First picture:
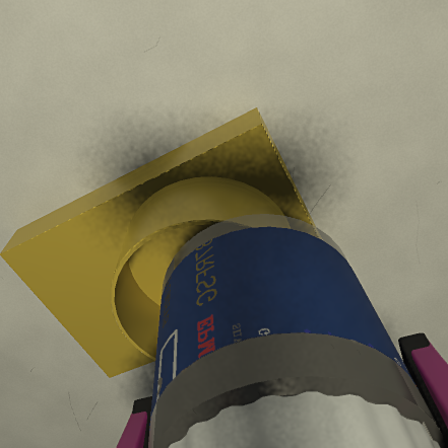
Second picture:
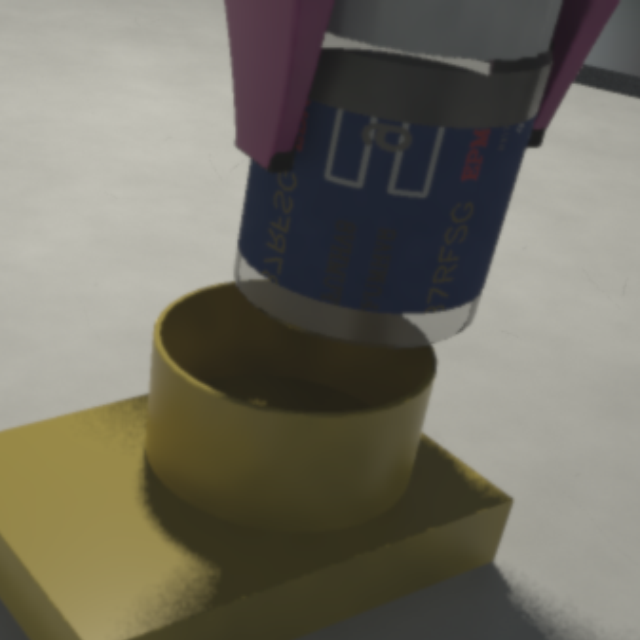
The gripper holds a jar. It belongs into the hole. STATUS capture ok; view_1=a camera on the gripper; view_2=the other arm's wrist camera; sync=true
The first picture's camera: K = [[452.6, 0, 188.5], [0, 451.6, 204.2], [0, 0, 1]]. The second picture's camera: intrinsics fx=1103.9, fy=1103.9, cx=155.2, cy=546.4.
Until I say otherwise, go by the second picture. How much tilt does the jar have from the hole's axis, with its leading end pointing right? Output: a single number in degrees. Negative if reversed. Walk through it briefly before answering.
Leading end at (352, 294)
50 mm back along its center line: (398, 92)
If it were straight, that would be at (390, 93)
The difference has a component of 7.5 px right
At about 4.41 px/mm, that's 7.5 / 4.41 = 1.7 mm
Its tail end leans asin(1.7 / 50) = 2° that way, so its leading end points left
So: -2
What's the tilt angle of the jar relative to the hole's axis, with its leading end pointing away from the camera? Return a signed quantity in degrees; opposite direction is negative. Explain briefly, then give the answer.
Leading end at (352, 294)
50 mm back along its center line: (398, 92)
If it were straight, that would be at (390, 93)
The difference has a component of 1.8 px away from the camera
At about 1.24 px/mm, that's 1.8 / 1.24 = 1.5 mm
Its tail end leans asin(1.5 / 50) = 2° that way, so its leading end points towards the camera
So: -2
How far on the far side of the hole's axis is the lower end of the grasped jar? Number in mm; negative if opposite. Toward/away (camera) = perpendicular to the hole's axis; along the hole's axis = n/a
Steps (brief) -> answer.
The second picture: leading end at (352, 294), hole at (294, 340)
The first picture: leading end at (255, 293), hole at (208, 305)
Let g be the gap along the axis, d the offset away from the second picture's camera, and s the offset to the right in the second picture
s ≈ 12.3 mm
In the second picture it looks 13.4 mm out along the axis: 0.89 g + 0.46 d - 0.01 s = 13.4
In the first picture it looks -4.2 mm out along the axis: 0.66 g - 0.73 d + 0.18 s = -4.2
Solving: g = 7.3 mm, d = 15.4 mm
So: 15.4
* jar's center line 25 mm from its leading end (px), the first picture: (267, 348)
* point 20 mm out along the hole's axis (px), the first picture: (208, 347)
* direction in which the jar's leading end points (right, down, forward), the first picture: [0.00, -0.46, 0.89]
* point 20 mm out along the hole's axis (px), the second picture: (306, 265)
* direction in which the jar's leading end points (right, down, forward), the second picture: [-0.10, 0.79, 0.60]
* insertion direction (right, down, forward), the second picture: [-0.06, 0.78, 0.62]
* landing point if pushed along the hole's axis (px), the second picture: (347, 320)
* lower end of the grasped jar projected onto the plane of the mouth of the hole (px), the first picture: (253, 279)
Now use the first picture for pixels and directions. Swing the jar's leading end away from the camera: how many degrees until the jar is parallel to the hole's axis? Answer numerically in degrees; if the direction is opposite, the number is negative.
-1
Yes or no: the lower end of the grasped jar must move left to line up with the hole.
yes
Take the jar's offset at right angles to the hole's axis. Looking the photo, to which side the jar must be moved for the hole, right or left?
Left
